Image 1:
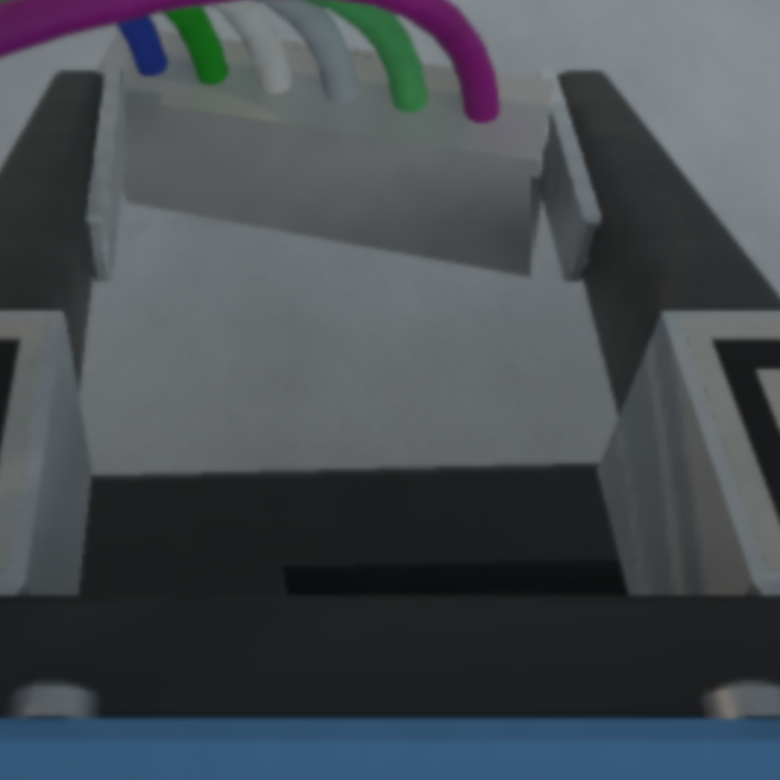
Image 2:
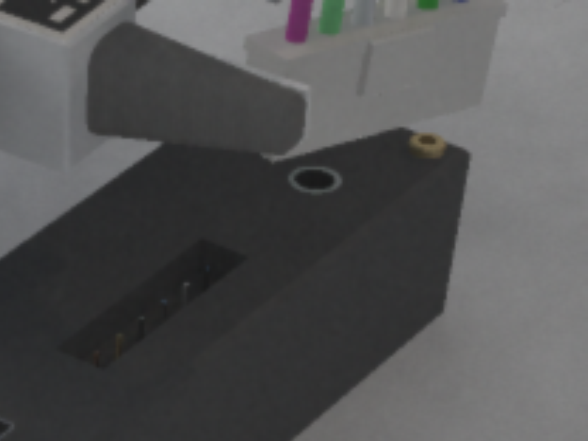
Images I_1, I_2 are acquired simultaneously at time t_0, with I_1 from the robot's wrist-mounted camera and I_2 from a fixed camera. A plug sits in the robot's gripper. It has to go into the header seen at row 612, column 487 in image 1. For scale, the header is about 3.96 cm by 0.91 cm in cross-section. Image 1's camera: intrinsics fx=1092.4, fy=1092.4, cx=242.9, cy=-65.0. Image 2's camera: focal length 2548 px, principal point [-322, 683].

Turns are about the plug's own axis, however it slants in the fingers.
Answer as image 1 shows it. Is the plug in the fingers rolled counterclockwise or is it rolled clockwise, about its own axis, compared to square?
Clockwise
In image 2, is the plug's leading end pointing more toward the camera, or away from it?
Away
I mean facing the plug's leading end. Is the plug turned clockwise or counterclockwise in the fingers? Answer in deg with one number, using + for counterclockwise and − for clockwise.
19
